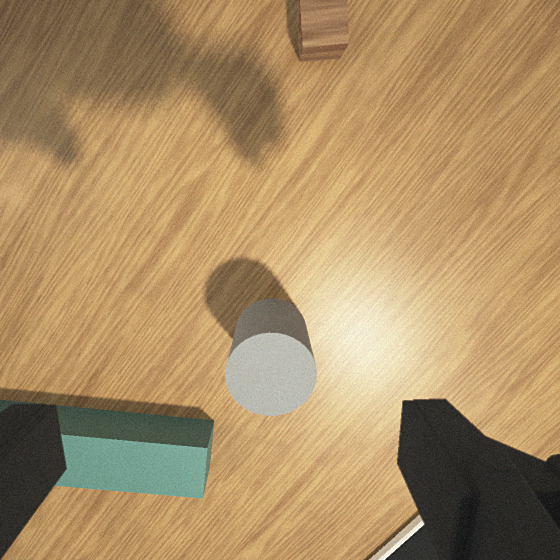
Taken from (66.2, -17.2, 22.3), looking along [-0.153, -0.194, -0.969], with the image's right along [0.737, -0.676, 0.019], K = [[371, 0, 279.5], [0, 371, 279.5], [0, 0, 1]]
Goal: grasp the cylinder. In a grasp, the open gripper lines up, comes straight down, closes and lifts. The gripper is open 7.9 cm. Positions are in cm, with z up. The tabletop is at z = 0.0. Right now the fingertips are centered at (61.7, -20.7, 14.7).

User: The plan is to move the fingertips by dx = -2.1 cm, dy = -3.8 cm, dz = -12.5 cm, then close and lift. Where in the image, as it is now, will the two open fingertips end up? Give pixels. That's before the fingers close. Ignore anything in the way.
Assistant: (207, 359) and (341, 358)

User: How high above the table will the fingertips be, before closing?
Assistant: 2.2 cm

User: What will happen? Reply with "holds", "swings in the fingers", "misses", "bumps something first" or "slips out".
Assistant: holds
